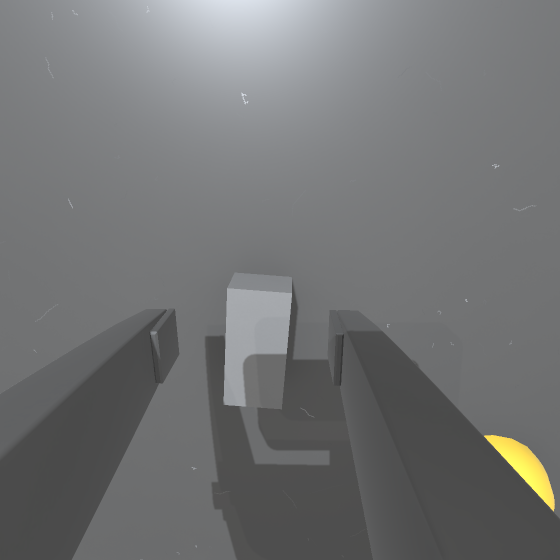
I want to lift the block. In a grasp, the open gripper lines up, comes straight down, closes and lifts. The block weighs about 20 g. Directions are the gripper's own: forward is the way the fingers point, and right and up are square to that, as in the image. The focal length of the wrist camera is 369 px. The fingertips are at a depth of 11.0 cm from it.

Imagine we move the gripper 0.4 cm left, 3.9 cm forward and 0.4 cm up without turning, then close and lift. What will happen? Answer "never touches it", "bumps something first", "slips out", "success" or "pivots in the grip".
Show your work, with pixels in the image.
Open fingertips: (194, 279) and (307, 280)
Their height above the table: 0.5 cm
Way in: clear.
The fingers overlap it by 1.4 cm from their tips.
Width at the pads: 2.3 cm
Once gripped, the pads press on it head-on.
Weight: about 20 g
Center of mass: (257, 340), 2.2 cm horizontally from the middle of where it's gripped
The pads can hold that.
Answer: success

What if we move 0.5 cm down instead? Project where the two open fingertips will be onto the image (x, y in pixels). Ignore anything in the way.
(179, 346) and (327, 347)

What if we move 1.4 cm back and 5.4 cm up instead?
(138, 133) and (344, 132)
